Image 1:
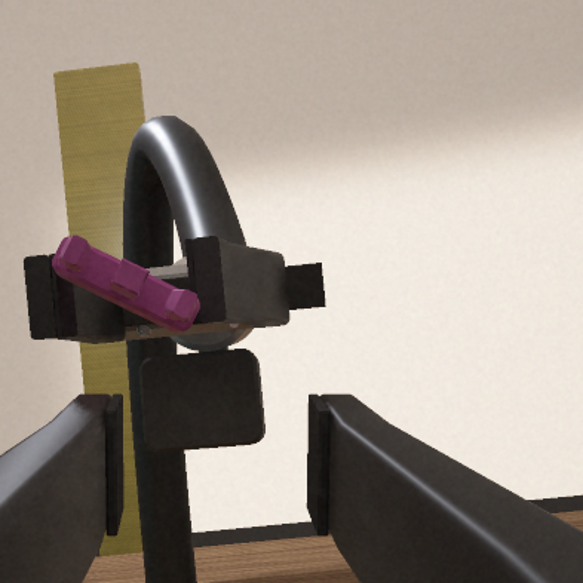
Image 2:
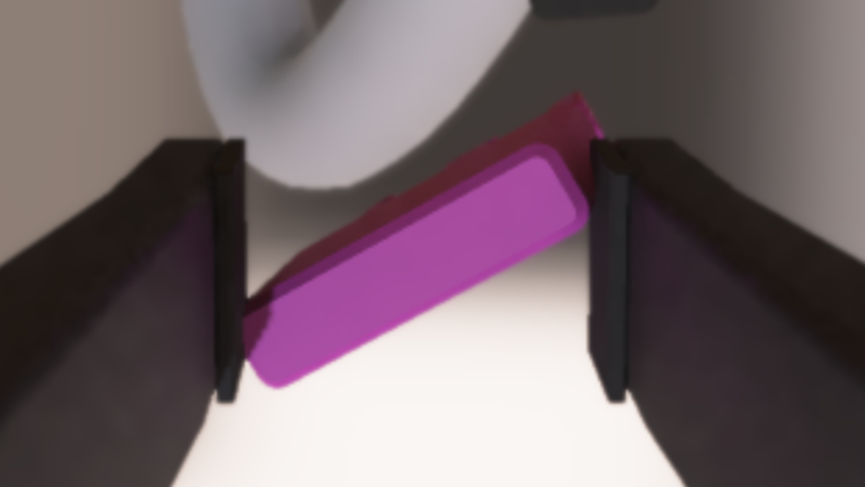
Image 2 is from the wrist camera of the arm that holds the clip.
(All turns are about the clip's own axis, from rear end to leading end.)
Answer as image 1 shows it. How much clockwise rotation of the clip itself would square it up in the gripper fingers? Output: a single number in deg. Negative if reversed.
-31
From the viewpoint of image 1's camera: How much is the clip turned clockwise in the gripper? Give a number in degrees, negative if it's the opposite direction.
31
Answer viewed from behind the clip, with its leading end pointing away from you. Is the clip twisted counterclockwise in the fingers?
Yes
